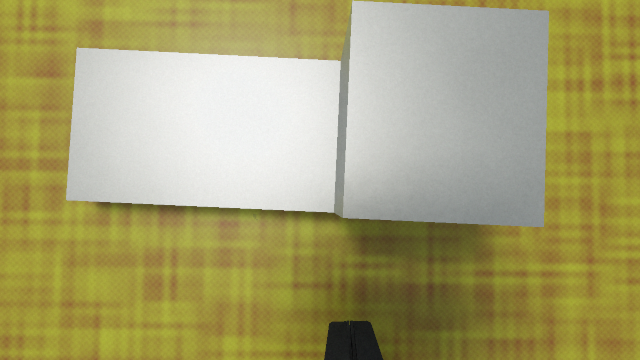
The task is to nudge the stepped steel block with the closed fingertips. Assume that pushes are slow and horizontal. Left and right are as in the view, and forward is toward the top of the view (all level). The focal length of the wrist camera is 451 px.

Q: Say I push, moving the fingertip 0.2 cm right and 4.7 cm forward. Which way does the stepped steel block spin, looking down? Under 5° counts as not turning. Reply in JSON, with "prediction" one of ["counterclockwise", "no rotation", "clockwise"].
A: {"prediction": "counterclockwise"}
